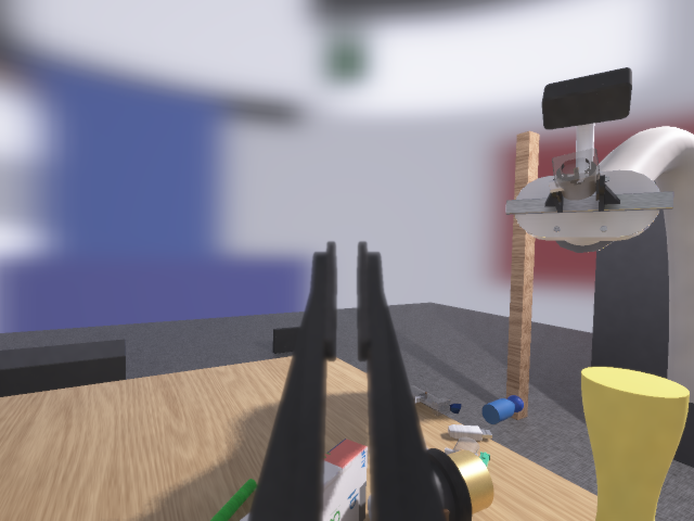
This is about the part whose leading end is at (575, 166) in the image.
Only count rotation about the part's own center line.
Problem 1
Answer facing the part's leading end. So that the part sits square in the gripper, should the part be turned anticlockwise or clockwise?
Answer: clockwise
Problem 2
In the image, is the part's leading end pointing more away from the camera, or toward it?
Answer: toward
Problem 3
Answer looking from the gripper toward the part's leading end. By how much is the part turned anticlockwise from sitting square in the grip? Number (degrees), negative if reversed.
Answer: -8.5
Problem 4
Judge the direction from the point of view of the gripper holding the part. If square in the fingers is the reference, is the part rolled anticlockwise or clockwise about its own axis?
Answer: clockwise
